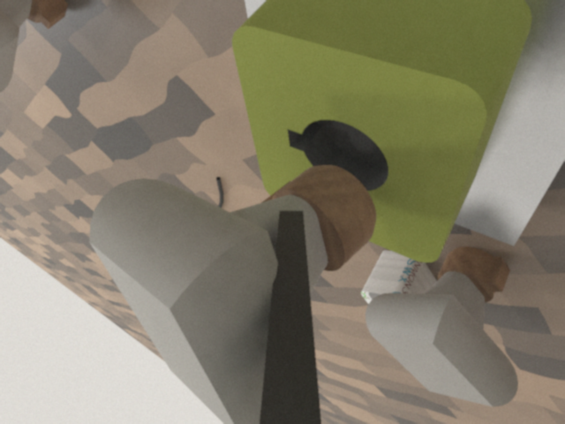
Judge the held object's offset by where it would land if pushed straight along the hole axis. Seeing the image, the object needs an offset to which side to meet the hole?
The left
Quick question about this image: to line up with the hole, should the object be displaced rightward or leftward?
It should be displaced leftward.
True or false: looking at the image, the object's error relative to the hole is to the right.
True
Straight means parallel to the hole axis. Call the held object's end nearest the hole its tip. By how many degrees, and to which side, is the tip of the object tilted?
15° to the right
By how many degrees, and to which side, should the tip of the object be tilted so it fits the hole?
15° to the left
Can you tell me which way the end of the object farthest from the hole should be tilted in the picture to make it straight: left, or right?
Right
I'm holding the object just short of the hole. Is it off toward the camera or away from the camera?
It's off away from the camera.
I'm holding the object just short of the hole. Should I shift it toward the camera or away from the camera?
I should shift it toward the camera.
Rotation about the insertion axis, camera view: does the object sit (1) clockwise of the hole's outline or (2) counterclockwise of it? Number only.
2
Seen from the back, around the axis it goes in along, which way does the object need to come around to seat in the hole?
Clockwise
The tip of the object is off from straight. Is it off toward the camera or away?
away
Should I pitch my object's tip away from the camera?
No.
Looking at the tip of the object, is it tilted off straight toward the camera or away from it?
Away
